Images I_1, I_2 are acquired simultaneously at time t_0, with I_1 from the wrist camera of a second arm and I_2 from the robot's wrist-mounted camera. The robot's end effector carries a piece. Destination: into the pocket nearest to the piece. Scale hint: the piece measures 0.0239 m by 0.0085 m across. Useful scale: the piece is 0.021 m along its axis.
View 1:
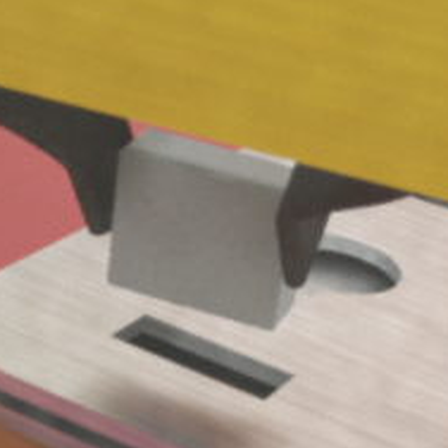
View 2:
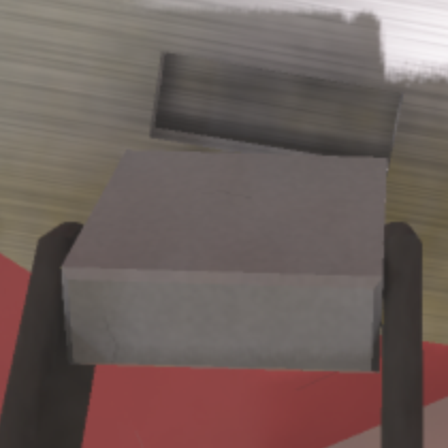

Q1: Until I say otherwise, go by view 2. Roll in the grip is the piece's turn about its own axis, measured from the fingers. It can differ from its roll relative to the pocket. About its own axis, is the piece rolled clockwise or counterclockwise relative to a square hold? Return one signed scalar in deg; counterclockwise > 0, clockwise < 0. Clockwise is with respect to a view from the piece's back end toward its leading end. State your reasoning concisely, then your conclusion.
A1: Across its leading end, its midline runs from (136, 188) to (379, 195)
Square in the fingers, that would run from (137, 191) to (379, 191)
So it's rolled about 2° clockwise
=> -2
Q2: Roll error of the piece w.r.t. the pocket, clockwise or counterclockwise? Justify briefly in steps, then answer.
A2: Across its leading end, its midline runs from (136, 188) to (379, 195)
Matched to the pocket, that would run from (137, 171) to (377, 212)
So it's rolled about 9° counterclockwise
=> counterclockwise
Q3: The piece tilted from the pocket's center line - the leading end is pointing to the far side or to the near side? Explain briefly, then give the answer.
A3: Leading end at (258, 191)
20 mm back along its center line: (223, 320)
If it were straight, that would be at (229, 306)
The difference has a component of 15.3 px to the far side
At about 11.91 px/mm, that's 15.3 / 11.91 = 1.3 mm
Its back end leans asin(1.3 / 20) = 4° that way, so its leading end points to the near side
=> near side
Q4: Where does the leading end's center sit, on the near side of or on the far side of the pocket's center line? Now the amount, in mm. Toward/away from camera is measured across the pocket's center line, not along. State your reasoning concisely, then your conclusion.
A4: View 2: leading end at (258, 191), pocket at (276, 115)
View 1: leading end at (200, 297), pocket at (202, 356)
Let g be the gap along the axis, d the offset away from view 2's camera, and s the offset to the right in view 2
s ≈ 0.1 mm
In view 2 it looks 7.2 mm out along the axis: 0.37 g + 0.93 d = 7.2
In view 1 it looks 7.8 mm out along the axis: 0.88 g - 0.42 d - 0.23 s = 7.8
Solving: g = 10.6 mm, d = 3.5 mm
=> 3.5 mm to the far side
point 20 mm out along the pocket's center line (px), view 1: (226, 227)
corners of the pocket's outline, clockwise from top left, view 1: (109, 336), (145, 314), (295, 375), (264, 400)
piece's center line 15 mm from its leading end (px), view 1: (213, 198)
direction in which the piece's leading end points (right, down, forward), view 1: [-0.17, 0.87, 0.46]
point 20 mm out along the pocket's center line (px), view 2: (254, 201)
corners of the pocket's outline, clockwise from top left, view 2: (161, 51), (403, 93), (386, 177), (148, 137)
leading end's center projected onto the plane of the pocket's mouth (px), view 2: (268, 147)
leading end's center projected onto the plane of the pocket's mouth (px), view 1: (188, 364)
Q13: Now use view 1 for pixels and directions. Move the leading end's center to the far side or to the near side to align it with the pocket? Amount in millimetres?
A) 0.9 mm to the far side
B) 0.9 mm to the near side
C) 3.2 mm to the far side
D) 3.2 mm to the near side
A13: C
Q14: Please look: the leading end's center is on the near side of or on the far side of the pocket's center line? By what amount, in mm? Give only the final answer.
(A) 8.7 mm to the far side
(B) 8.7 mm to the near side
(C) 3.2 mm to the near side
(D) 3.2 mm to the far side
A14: C
